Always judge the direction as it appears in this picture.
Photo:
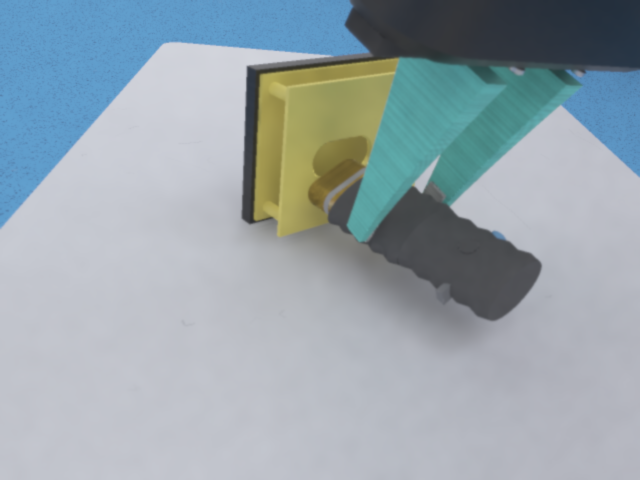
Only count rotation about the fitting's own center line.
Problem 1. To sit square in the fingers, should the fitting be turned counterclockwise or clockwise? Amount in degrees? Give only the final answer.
clockwise, 30 degrees

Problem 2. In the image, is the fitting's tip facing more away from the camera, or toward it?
away

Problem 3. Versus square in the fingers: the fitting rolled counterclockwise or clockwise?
counterclockwise
